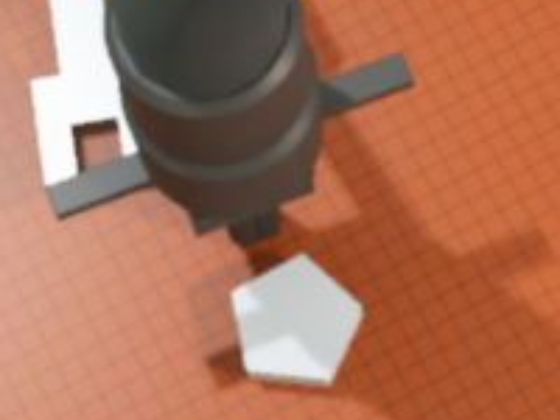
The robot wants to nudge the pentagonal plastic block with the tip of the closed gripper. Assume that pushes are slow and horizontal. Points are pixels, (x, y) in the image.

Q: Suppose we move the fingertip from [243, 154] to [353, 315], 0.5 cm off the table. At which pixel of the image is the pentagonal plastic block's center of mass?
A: [295, 324]

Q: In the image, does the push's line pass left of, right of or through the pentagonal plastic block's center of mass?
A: Right of it

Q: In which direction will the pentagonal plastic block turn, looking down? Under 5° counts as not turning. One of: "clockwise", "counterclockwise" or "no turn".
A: clockwise
